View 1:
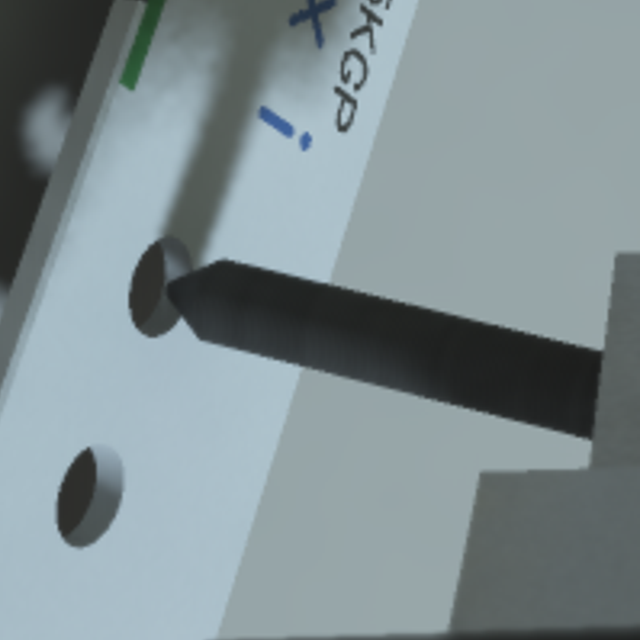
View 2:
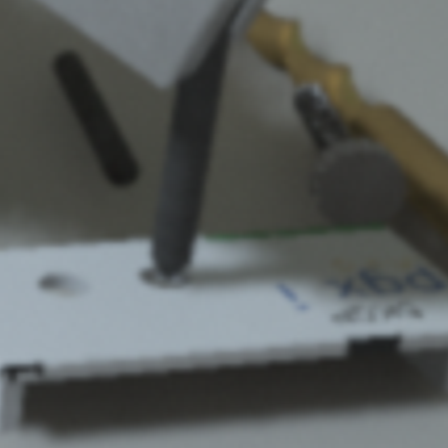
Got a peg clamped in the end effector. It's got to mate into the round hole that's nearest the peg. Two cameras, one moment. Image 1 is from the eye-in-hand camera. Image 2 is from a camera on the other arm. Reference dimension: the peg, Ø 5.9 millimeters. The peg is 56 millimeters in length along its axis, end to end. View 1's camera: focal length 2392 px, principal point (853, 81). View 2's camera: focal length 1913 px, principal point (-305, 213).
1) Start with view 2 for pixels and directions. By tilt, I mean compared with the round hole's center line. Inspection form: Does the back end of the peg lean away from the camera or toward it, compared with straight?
The back end leans 7° toward the camera.
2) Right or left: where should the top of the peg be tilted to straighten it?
left
